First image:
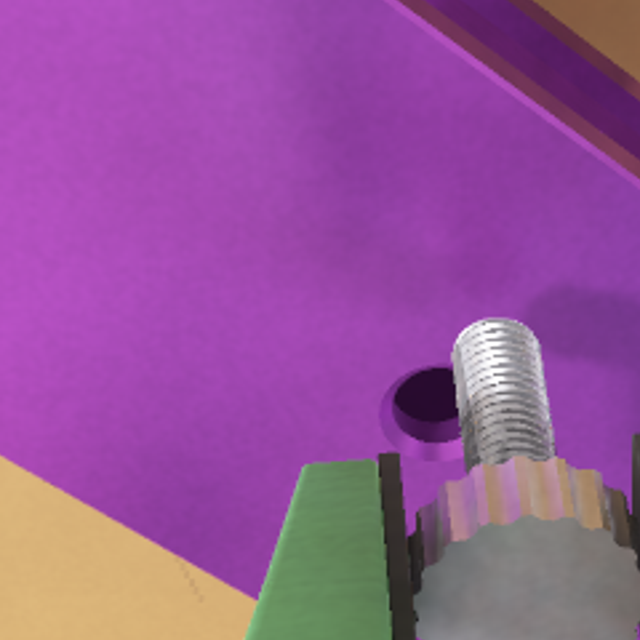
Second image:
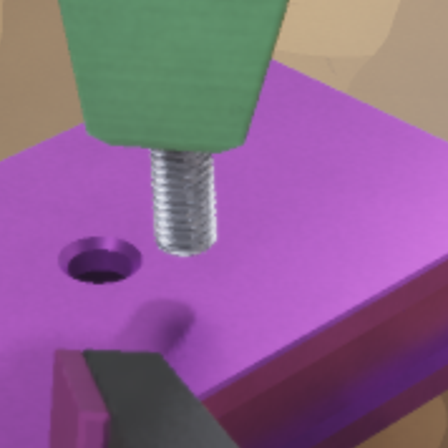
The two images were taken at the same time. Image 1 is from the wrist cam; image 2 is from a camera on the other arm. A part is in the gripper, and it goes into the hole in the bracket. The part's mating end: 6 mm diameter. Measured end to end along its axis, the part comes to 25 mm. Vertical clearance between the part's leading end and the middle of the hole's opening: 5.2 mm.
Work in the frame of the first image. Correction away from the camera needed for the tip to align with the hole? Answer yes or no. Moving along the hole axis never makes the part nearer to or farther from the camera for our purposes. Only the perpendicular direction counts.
Yes

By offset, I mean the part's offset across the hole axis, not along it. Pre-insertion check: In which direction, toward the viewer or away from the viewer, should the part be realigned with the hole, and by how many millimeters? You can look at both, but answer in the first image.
Away from the viewer, 8.4 mm

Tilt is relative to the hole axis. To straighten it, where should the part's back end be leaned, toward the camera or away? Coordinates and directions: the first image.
It should be leaned toward the camera.

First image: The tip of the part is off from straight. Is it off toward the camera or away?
toward

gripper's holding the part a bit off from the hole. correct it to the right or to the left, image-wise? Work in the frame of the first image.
to the left

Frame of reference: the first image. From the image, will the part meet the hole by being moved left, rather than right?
Yes
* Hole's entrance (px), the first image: [439, 413]
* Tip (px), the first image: [495, 350]
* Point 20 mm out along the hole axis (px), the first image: [459, 594]
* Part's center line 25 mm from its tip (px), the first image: [530, 601]
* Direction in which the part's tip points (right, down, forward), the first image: [-0.10, -0.66, 0.74]
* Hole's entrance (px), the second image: [100, 259]
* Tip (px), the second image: [185, 241]
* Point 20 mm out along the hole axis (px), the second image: [96, 85]
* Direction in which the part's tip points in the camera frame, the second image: [0.11, 0.85, 0.51]
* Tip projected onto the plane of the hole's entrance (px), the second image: [185, 285]
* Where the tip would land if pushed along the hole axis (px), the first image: [489, 307]
